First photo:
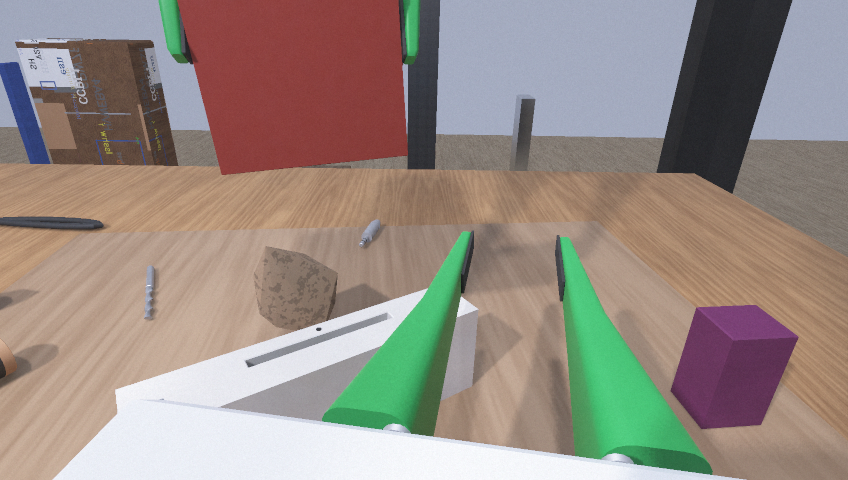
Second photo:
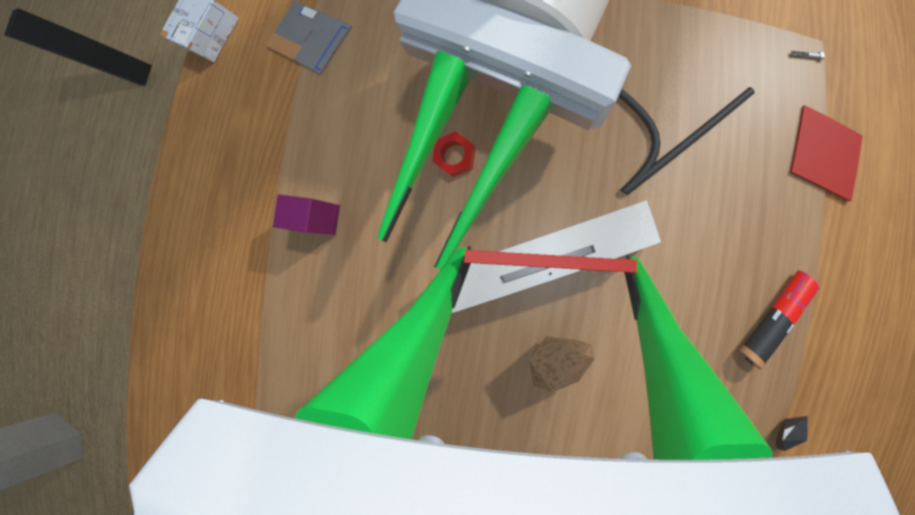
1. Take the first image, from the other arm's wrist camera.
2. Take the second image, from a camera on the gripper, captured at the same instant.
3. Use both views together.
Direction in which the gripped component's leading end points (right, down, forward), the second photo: [0.11, 0.02, 0.99]
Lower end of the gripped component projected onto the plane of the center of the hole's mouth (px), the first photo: [330, 339]
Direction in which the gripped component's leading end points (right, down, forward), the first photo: [0.05, 0.89, 0.46]
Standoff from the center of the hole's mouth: 67.8 mm
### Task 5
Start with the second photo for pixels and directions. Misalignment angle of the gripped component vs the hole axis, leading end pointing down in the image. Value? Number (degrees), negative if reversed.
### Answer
1
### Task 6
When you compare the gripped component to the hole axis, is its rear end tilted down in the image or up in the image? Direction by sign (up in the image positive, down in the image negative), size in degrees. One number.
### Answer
1
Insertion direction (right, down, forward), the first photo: [-0.02, 0.91, 0.42]
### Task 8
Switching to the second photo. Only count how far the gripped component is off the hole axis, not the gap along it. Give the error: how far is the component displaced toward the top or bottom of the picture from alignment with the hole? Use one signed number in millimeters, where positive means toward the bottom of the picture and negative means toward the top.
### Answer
-2.3 mm
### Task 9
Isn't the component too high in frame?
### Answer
Yes
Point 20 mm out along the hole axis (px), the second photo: [547, 265]
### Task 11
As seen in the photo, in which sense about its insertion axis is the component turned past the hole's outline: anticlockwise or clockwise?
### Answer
clockwise
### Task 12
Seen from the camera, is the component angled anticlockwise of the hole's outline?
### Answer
No
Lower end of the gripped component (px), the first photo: [317, 163]
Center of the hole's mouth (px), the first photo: [324, 336]
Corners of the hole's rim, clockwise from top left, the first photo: [244, 359], [387, 311], [393, 317], [248, 367]
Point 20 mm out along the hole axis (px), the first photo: [320, 291]
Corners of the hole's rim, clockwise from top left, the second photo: [499, 276], [593, 244], [595, 252], [501, 284]
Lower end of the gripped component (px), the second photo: [541, 262]
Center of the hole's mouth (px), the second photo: [547, 264]
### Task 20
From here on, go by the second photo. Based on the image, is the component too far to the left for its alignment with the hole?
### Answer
Yes
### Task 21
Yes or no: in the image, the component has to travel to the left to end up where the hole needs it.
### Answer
No
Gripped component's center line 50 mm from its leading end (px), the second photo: [551, 261]
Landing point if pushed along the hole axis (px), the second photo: [543, 260]
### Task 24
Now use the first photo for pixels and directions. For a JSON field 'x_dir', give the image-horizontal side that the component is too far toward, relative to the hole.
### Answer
right
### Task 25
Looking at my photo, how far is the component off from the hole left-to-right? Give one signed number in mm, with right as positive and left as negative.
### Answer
+2.3 mm
